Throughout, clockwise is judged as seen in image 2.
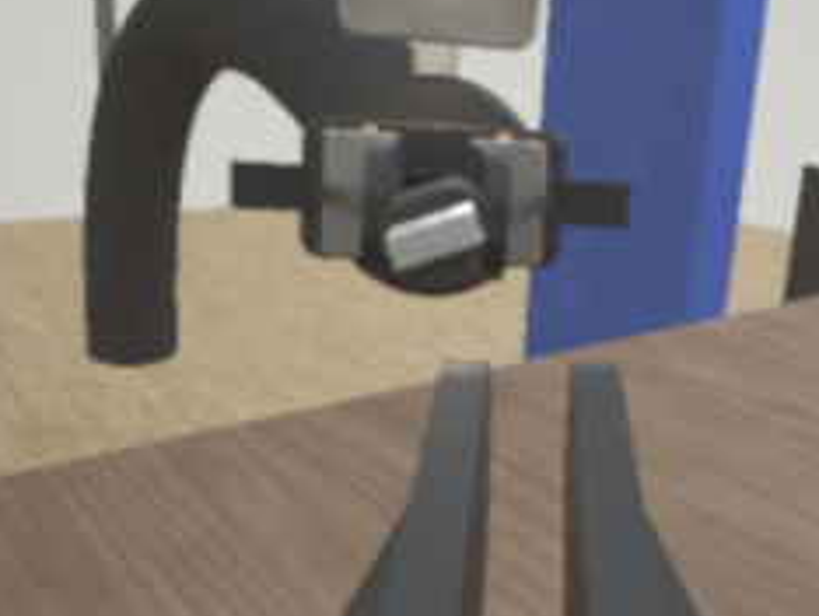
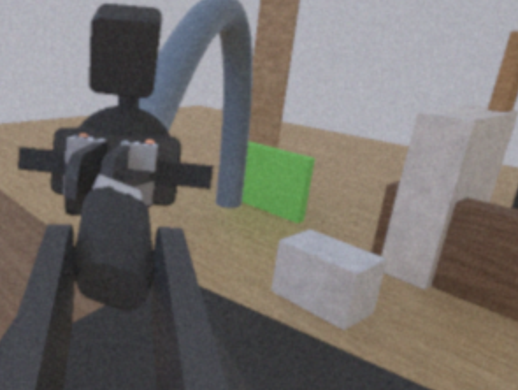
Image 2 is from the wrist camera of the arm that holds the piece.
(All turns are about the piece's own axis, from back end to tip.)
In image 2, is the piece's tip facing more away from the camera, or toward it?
away
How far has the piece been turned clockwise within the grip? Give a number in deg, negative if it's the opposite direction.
+21
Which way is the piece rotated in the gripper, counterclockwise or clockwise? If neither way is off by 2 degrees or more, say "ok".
clockwise
